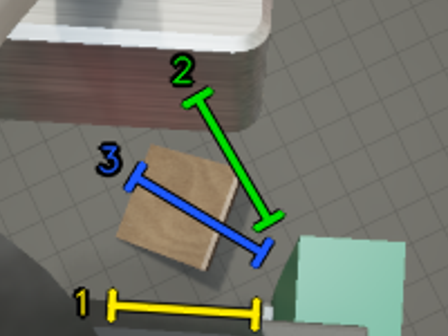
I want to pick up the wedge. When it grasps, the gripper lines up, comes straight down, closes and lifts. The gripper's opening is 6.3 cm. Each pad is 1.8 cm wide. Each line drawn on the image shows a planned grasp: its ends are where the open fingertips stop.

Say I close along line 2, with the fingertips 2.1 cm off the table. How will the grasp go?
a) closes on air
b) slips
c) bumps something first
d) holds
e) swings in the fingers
b
